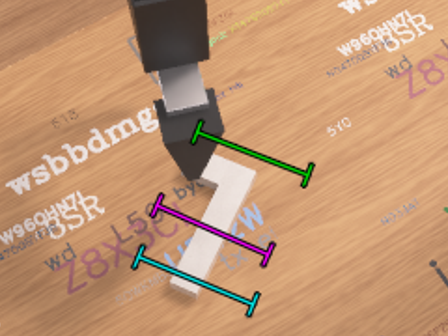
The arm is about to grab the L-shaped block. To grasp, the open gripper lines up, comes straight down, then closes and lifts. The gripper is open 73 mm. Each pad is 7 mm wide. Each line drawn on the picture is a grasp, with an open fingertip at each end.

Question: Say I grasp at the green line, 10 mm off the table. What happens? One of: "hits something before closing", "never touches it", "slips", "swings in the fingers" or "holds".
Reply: never touches it
